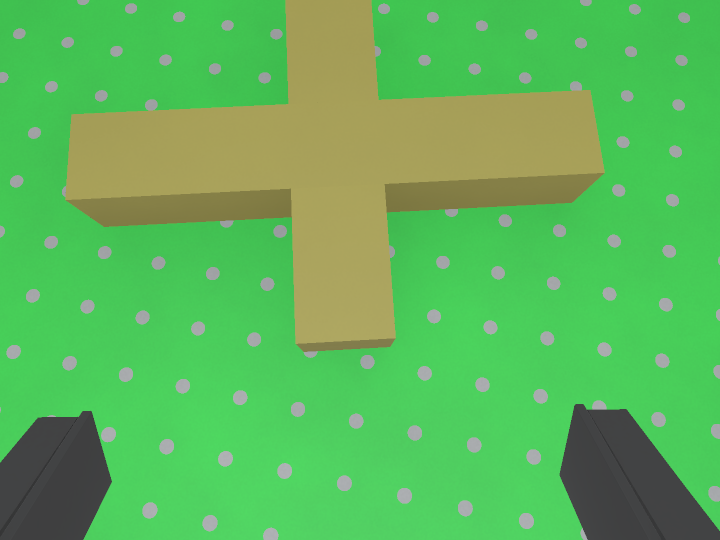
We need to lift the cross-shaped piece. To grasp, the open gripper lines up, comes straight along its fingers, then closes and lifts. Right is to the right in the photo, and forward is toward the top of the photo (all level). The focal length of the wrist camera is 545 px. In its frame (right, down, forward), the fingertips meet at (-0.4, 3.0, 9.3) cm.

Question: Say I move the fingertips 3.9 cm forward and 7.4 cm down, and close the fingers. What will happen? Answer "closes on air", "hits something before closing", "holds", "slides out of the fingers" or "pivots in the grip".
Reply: holds

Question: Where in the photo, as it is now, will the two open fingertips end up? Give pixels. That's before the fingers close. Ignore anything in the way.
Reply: (220, 300) and (468, 297)

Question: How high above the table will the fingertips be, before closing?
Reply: 1.6 cm
